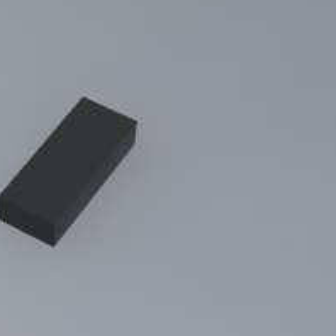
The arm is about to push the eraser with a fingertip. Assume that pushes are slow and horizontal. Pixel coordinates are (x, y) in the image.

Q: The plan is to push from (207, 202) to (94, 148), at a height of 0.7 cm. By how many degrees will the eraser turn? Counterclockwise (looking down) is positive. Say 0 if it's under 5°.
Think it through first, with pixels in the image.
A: In the image, it goes mostly left.
The center of mass is at (68, 169).
The push's line passes above the center of mass.
Pushing left, above the center of mass, turns it counterclockwise.
Answer: 27
